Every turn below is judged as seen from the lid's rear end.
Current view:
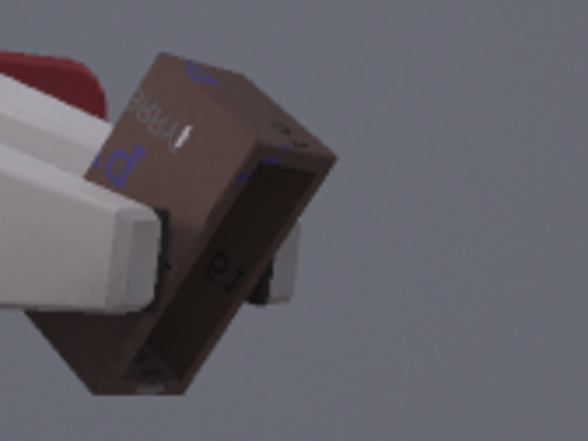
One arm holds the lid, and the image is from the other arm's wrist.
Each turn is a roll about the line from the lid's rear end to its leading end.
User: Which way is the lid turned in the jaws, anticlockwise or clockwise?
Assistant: Anticlockwise
